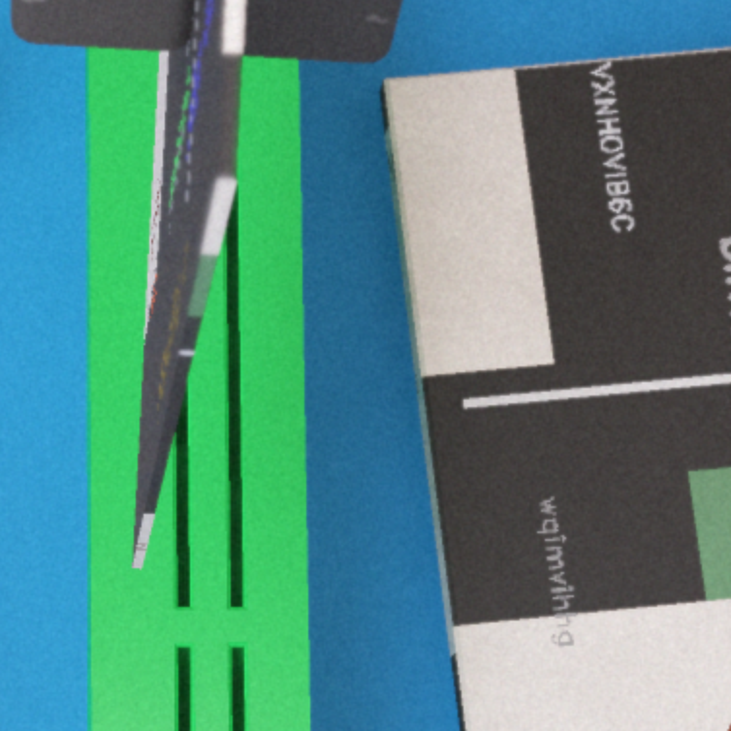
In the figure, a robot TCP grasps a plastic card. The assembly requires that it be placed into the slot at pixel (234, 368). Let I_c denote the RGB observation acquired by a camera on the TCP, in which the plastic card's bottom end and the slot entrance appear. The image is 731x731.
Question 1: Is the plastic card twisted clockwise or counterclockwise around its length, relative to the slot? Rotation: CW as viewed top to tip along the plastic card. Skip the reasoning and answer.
clockwise

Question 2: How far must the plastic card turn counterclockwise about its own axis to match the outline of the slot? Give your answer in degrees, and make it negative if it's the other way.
3

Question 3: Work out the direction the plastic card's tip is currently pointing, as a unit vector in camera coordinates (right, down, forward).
[-0.02, 0.13, 0.99]

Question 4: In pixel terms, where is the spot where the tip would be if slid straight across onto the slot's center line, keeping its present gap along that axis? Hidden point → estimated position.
(266, 254)

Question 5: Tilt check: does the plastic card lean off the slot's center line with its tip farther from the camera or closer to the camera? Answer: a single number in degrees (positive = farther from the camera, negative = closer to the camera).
-1

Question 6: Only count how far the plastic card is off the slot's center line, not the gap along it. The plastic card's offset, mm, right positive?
-10.0 mm

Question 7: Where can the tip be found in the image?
(151, 290)

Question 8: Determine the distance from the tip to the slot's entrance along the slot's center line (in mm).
34.4

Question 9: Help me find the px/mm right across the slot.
8.8

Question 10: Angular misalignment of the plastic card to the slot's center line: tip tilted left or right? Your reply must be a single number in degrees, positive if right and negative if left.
-1

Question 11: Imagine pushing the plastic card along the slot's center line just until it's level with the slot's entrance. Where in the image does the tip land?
(137, 399)

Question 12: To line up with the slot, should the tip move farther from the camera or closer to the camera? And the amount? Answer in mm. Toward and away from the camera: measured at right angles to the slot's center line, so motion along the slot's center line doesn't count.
5.8 mm farther

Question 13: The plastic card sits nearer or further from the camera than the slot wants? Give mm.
Nearer, 5.8 mm.
